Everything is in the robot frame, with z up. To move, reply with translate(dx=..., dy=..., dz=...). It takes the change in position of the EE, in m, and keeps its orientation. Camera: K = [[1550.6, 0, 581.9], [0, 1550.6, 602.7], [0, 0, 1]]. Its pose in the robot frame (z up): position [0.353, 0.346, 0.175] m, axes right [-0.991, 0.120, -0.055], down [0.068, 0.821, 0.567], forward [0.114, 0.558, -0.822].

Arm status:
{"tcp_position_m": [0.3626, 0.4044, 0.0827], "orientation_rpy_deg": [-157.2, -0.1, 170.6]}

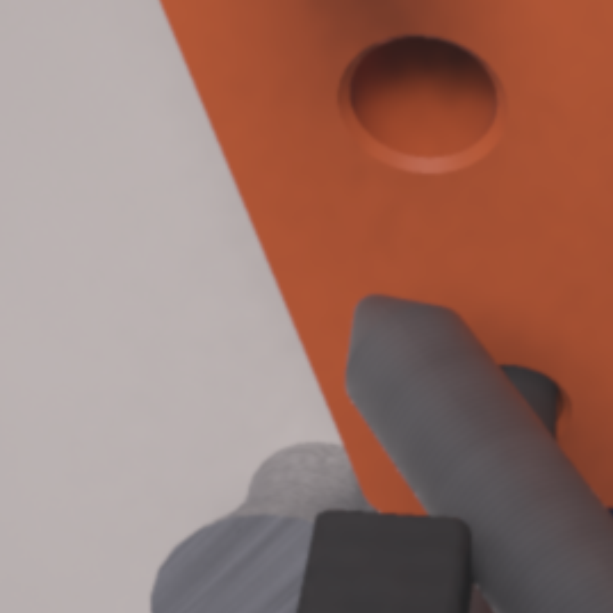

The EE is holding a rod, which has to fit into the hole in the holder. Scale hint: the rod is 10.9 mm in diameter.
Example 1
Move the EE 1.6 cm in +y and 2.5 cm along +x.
translate(dx=0.0250, dy=0.0160, dz=0.0000)
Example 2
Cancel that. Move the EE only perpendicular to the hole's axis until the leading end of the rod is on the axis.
translate(dx=-0.0047, dy=-0.0057, dz=0.0023)
